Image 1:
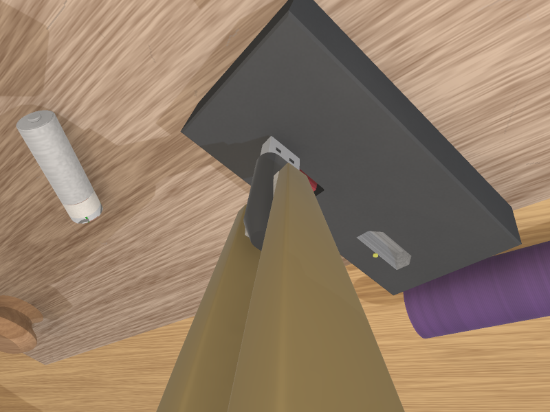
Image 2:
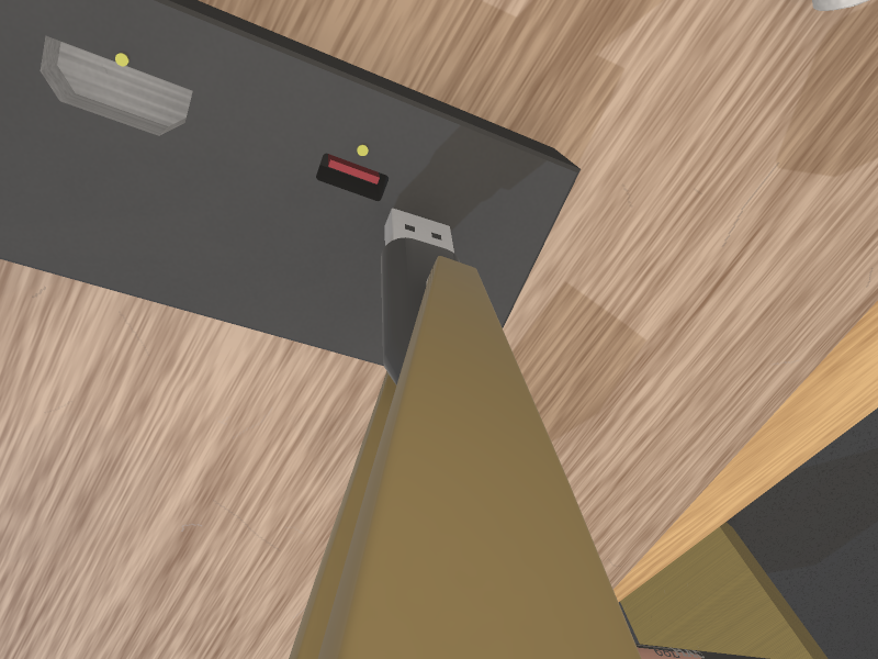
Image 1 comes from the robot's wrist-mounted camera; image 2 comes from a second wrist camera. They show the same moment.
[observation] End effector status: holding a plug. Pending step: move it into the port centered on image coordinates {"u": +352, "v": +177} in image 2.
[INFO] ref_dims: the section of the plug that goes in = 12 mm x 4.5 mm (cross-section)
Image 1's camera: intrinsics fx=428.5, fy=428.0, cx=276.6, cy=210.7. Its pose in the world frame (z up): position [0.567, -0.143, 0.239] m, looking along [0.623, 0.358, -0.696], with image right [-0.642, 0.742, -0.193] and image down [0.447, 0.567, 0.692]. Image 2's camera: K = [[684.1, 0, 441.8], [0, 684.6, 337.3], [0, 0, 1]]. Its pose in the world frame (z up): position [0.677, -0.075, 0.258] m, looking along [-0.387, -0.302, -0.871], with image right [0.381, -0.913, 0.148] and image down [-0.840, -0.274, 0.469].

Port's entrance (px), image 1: (306, 182)
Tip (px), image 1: (281, 152)
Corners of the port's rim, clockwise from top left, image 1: (286, 175), (297, 166), (325, 189), (314, 197)
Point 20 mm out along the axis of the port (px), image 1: (296, 225)
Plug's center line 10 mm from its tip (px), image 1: (279, 167)
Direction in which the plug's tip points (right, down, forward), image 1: [0.07, -0.57, 0.82]
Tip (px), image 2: (417, 226)
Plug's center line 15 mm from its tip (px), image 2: (421, 270)
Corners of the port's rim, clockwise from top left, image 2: (324, 152), (389, 176), (380, 202), (315, 179)
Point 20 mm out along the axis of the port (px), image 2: (356, 210)
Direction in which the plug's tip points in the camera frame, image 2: [-0.08, -0.64, 0.76]
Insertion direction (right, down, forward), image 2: [-0.15, -0.47, 0.87]
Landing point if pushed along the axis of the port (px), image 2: (416, 223)
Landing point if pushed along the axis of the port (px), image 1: (282, 149)

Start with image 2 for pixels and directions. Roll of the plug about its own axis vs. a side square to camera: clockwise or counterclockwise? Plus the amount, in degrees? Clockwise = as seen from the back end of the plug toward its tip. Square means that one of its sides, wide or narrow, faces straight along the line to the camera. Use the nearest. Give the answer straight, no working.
26.0° clockwise

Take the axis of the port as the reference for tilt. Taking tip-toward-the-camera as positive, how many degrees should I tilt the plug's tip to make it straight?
-10.8 degrees

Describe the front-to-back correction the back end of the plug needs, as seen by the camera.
Leaning toward the camera

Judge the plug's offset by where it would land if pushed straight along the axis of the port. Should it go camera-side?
Yes.

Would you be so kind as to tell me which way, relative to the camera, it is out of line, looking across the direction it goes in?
Away from the camera

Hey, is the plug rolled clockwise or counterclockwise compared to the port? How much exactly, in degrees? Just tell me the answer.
1.7° counterclockwise

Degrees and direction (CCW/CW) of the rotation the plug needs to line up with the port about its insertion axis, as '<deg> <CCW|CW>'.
1.7 CW
